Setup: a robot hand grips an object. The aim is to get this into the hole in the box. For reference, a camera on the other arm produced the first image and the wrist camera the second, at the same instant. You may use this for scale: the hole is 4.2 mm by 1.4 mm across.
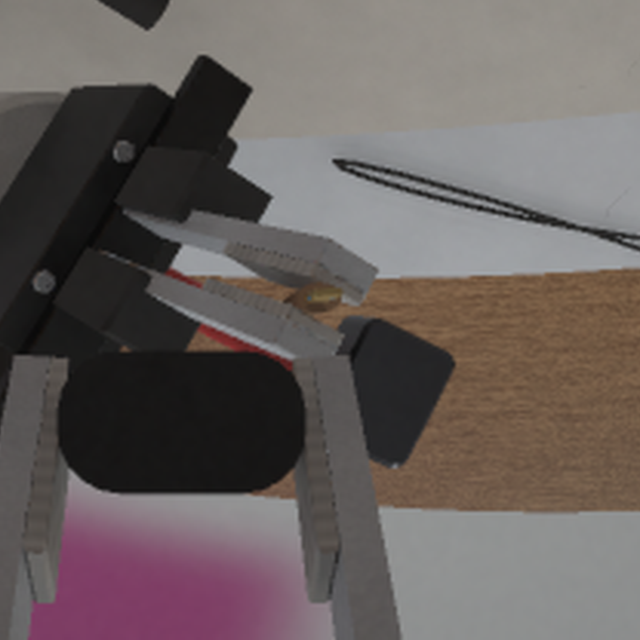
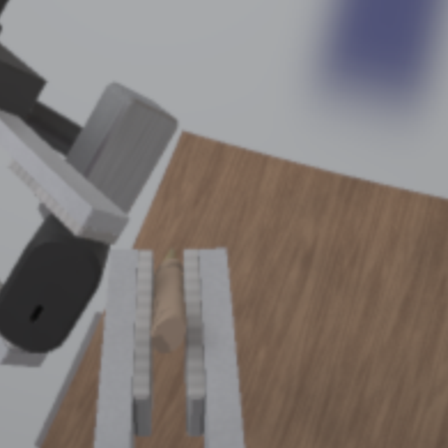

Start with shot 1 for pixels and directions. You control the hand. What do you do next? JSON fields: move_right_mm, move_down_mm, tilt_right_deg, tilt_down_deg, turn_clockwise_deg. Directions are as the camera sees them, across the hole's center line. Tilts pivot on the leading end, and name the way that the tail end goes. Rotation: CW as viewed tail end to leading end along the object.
{"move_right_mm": -23.2, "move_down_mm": 15.3, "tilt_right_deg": 0, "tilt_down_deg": 0, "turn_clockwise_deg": 1}

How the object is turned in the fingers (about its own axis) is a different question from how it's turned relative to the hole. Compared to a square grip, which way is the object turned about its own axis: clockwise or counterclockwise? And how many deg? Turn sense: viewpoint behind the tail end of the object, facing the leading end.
Clockwise, 29°
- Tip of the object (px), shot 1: (329, 292)
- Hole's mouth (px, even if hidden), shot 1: (150, 410)
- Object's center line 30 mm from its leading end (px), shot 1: (302, 305)
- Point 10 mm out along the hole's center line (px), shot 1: (152, 406)
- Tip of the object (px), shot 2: (168, 257)
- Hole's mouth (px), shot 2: (36, 314)
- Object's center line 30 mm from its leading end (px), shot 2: (168, 316)
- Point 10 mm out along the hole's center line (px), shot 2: (26, 333)
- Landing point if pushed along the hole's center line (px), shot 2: (168, 254)
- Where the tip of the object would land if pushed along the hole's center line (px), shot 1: (331, 291)
